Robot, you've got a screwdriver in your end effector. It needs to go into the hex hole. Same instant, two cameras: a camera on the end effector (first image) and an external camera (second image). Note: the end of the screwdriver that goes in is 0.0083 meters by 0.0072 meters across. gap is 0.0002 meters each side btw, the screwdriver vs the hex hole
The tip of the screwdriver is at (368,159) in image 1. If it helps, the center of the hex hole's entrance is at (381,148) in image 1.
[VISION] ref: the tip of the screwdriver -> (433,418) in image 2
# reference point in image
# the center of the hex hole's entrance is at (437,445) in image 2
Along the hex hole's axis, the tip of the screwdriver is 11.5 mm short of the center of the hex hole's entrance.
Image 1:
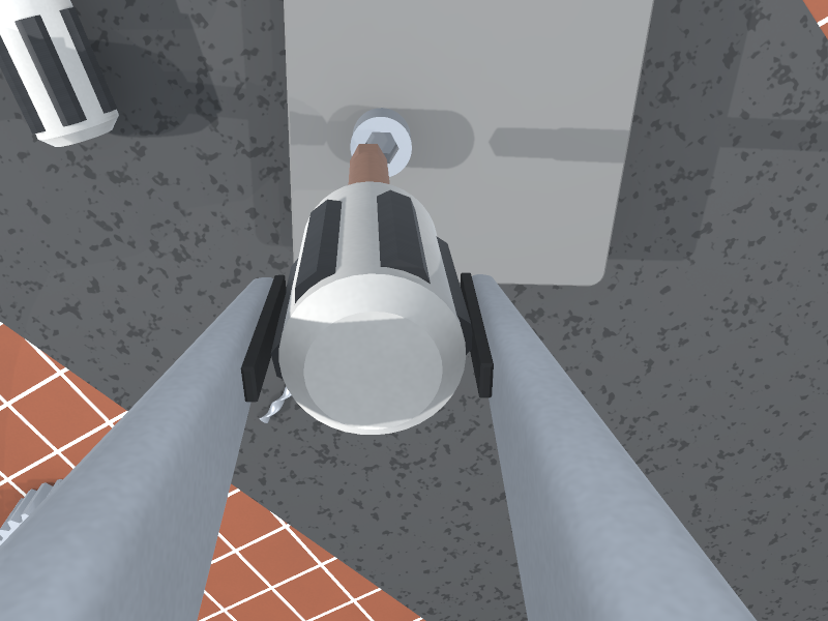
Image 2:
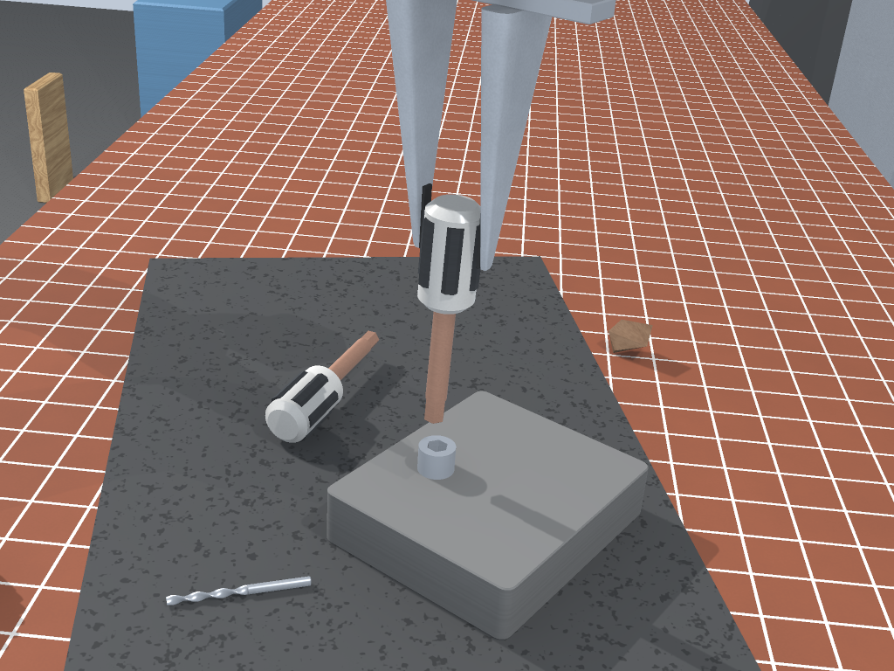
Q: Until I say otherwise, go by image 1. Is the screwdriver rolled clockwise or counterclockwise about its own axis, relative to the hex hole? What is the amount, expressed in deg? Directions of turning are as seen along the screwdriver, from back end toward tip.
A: counterclockwise, 3°
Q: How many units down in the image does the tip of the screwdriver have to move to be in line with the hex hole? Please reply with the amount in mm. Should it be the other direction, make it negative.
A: 0
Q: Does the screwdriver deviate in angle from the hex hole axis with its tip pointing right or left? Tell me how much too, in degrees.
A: left, 2°
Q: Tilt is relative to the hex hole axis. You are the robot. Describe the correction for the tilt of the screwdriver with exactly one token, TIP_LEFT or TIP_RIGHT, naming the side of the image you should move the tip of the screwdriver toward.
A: TIP_RIGHT
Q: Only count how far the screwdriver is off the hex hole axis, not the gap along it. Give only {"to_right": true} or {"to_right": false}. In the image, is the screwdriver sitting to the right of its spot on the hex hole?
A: {"to_right": false}
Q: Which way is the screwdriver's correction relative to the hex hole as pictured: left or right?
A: Right
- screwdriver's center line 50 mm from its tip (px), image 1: (370,238)
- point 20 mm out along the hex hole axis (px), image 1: (379,170)
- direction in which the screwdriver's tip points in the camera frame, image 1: [-0.06, -0.45, 0.89]
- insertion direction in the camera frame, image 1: [-0.03, -0.45, 0.89]
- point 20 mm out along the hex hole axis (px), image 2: (440,402)
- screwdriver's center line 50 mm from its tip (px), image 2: (445,306)
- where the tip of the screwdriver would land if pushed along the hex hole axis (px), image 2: (432,443)
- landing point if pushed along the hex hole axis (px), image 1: (369,147)
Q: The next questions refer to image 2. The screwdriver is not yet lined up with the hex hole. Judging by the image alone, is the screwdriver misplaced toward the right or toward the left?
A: Toward the left
